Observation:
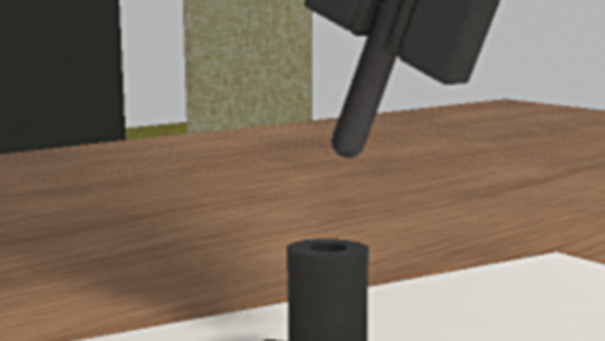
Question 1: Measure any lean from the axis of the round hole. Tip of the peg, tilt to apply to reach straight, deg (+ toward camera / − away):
11.6°
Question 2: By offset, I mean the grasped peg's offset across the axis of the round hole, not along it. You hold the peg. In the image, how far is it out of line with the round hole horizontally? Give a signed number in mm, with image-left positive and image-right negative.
-3 mm
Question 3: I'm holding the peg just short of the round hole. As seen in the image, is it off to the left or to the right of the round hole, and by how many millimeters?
To the right, 3 mm
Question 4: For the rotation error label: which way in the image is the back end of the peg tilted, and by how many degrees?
Right, 18.0°
